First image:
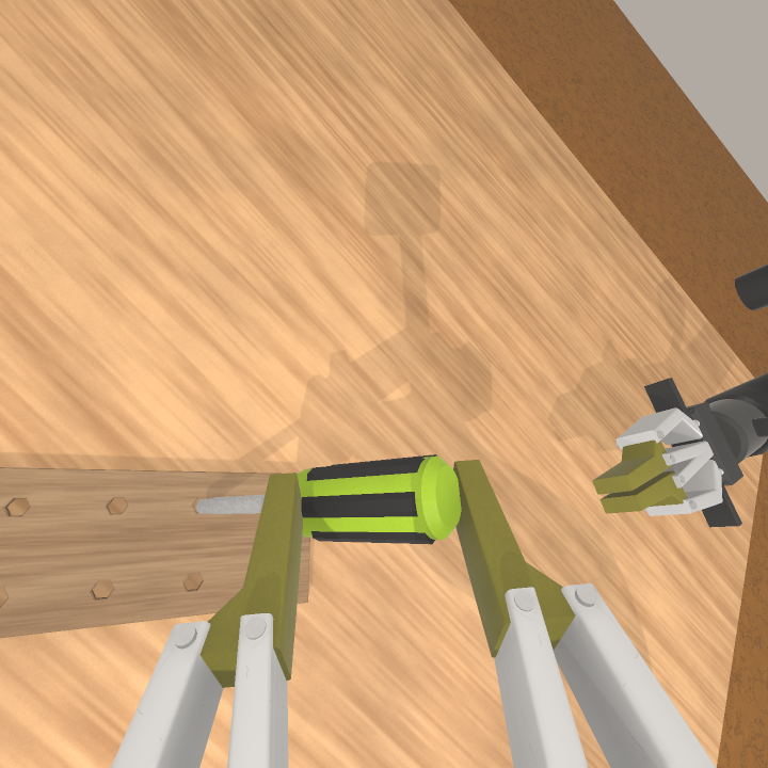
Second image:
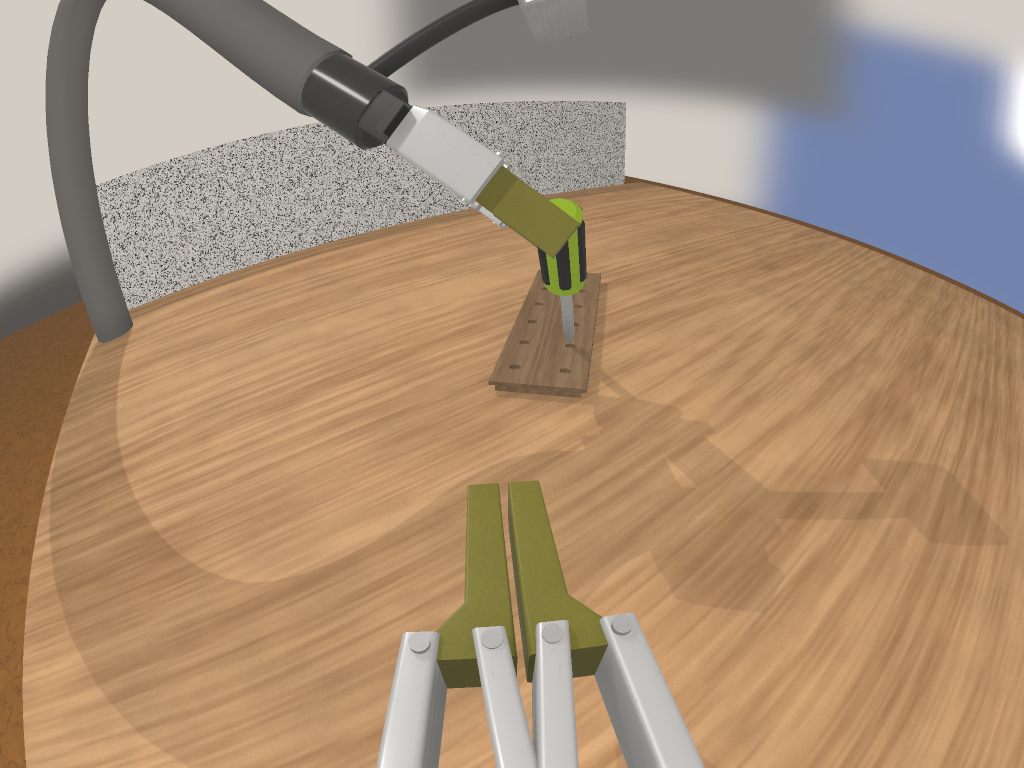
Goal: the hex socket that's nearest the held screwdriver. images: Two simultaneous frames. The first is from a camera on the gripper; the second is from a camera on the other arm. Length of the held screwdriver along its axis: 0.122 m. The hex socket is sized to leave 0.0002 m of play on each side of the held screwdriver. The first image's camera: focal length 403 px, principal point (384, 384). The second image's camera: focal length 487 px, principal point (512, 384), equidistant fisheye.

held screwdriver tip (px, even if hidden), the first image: (202, 506)
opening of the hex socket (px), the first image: (201, 504)
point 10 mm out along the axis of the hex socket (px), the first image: (203, 503)
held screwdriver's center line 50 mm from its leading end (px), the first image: (280, 503)
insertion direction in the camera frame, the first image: [-0.43, 0.29, 0.85]
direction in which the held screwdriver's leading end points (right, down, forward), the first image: [-0.84, 0.18, 0.51]
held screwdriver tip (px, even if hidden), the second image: (569, 337)
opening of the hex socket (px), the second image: (570, 345)
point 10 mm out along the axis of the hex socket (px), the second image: (571, 332)
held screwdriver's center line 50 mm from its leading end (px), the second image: (566, 295)
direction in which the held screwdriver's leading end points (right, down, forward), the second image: [0.15, 0.43, 0.89]
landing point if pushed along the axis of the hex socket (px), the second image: (569, 345)
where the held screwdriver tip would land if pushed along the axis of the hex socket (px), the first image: (201, 506)
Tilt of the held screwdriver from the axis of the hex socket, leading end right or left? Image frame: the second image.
right
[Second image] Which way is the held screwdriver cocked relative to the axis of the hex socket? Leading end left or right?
right
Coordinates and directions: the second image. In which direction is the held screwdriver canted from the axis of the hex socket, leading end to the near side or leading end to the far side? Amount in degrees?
far side, 31.0 deg
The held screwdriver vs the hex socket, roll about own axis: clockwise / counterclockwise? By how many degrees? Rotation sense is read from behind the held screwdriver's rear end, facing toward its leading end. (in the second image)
counterclockwise, 2.9 deg
